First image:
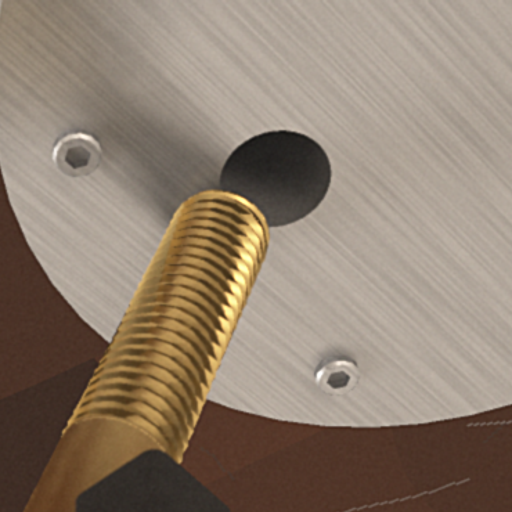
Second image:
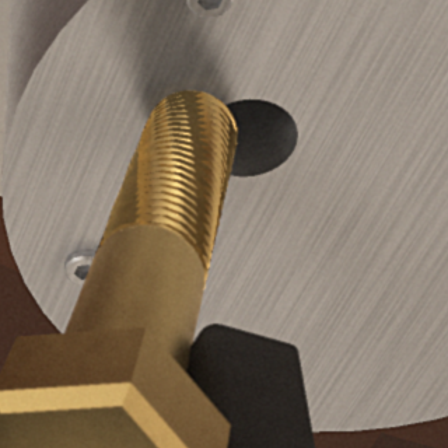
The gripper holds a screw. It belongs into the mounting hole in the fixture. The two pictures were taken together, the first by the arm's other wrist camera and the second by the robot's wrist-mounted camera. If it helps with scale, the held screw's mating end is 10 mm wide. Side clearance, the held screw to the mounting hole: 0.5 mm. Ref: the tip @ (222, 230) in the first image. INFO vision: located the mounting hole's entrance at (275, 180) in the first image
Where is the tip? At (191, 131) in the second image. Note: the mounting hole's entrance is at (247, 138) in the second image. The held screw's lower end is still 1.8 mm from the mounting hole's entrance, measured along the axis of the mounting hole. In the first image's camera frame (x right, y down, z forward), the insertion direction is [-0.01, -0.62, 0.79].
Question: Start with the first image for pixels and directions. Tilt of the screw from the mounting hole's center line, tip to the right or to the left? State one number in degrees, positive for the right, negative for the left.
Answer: 21
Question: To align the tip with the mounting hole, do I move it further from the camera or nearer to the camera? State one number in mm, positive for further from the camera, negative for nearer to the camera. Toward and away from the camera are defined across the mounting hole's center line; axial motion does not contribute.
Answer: -2.9
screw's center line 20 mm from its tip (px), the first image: (166, 350)
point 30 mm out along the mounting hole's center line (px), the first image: (329, 367)
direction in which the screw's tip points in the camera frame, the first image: [0.35, -0.61, 0.71]
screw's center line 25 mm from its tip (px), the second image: (162, 227)
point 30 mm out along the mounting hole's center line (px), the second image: (280, 343)
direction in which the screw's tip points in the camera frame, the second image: [0.18, -0.34, 0.92]
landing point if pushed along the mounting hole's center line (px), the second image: (190, 121)
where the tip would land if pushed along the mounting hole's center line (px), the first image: (220, 220)
